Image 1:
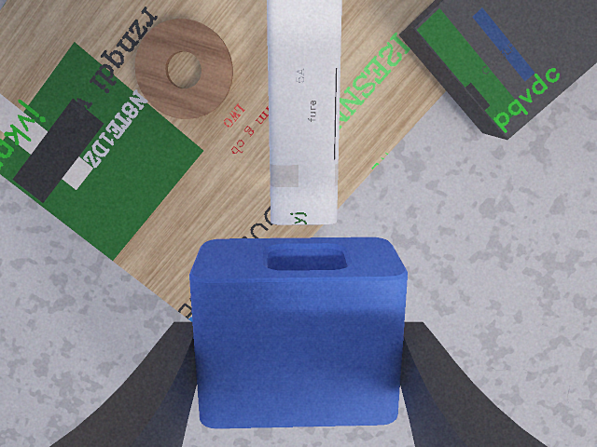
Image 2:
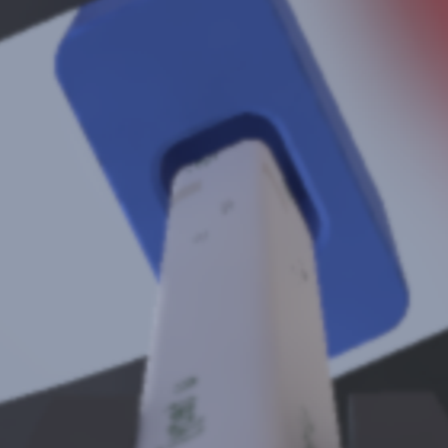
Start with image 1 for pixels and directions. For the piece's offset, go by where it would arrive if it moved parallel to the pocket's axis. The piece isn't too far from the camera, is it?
Yes, it is.
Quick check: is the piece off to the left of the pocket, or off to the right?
It's off to the left.
